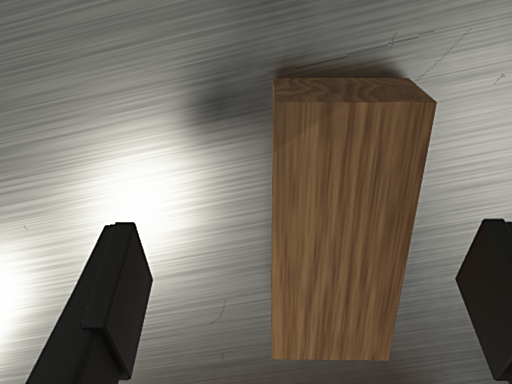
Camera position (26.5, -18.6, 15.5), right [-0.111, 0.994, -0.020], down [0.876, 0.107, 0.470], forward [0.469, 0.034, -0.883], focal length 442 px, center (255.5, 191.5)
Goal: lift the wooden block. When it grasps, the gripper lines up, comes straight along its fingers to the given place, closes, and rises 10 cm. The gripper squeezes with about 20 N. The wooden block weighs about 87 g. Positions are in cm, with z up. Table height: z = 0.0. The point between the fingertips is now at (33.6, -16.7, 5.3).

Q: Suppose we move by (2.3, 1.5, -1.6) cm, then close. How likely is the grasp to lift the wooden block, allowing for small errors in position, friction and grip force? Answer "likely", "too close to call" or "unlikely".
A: unlikely

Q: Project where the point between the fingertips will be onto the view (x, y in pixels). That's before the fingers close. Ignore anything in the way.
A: (332, 282)

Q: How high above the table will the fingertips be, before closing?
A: 3.7 cm

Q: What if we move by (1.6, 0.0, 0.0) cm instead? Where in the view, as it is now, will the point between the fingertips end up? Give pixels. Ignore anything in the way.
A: (295, 295)

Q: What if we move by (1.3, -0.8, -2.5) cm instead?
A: (268, 237)

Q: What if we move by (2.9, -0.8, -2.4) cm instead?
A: (263, 274)

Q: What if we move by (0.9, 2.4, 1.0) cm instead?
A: (390, 308)

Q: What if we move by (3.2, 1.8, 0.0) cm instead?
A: (345, 339)
